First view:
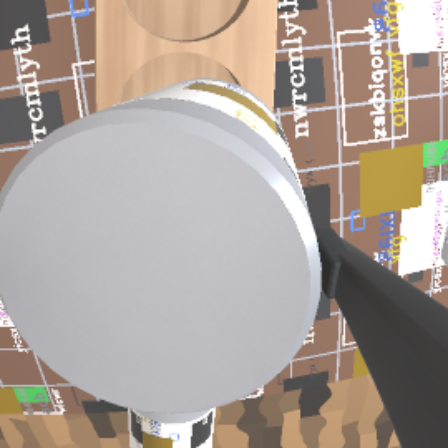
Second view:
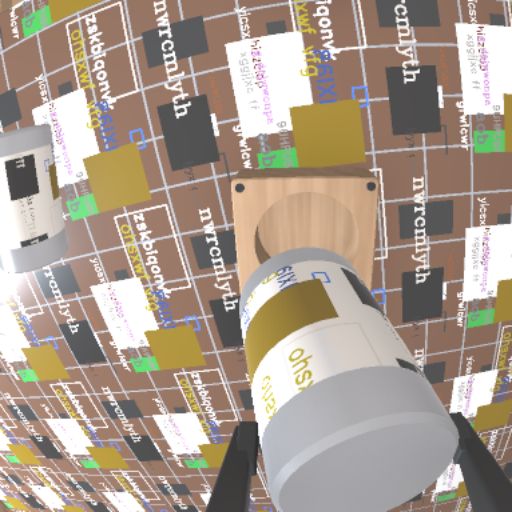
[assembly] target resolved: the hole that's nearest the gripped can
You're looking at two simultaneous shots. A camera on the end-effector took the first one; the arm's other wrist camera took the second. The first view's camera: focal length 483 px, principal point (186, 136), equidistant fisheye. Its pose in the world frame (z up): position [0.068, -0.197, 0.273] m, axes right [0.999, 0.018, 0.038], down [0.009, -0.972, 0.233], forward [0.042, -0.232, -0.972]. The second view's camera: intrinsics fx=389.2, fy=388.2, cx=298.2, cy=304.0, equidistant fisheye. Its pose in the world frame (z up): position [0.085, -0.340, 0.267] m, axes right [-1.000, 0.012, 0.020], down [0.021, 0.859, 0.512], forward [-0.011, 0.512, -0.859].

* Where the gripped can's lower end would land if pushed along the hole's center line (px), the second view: (298, 243)
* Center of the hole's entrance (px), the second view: (307, 243)
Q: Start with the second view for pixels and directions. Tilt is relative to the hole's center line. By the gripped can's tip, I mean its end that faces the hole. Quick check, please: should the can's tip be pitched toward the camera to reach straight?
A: No
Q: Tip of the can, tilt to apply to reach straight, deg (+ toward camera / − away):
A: -4°
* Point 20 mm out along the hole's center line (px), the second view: (309, 255)
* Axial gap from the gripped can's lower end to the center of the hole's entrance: 74.6 mm
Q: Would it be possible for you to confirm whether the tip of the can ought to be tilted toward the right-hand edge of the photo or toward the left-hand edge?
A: It ought to be tilted toward the right-hand edge.
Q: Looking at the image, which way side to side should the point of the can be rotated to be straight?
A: Right
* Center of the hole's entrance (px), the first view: (182, 119)
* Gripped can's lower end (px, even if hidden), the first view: (205, 161)
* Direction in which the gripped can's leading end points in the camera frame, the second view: [-0.21, -0.55, 0.81]
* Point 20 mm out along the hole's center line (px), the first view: (183, 128)
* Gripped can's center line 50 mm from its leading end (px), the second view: (329, 374)
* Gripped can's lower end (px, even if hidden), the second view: (301, 302)
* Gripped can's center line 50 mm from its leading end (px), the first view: (184, 203)
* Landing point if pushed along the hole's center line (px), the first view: (194, 119)
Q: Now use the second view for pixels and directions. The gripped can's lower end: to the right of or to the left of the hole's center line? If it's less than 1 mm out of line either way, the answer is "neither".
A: Left
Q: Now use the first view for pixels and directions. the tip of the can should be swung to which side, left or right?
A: left
